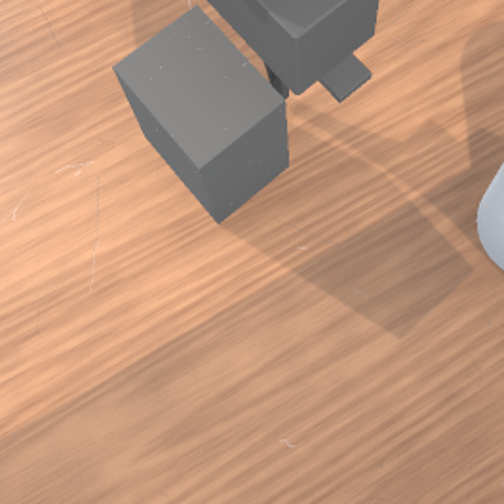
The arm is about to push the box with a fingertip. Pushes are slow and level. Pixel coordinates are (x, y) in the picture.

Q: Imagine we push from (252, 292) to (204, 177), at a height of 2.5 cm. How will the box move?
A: It slides, and turns clockwise by about 10° (seen from above).

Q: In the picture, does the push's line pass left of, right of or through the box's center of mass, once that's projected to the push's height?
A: Left of it

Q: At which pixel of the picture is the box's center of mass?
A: (208, 120)

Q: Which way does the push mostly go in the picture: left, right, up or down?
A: up
